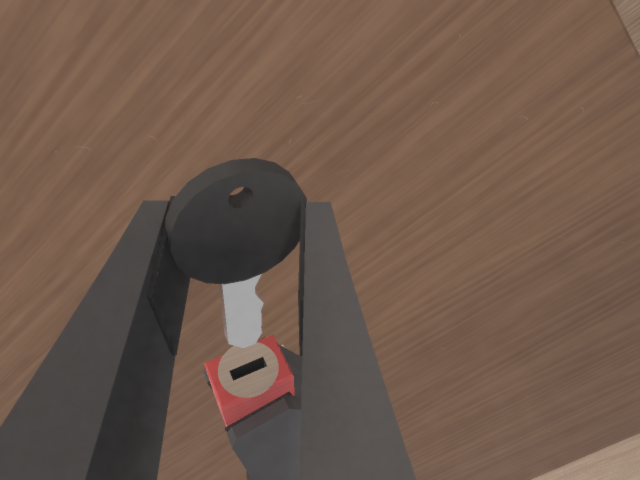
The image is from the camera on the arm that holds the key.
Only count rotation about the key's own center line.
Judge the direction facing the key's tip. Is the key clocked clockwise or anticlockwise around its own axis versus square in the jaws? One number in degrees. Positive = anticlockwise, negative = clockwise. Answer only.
-25
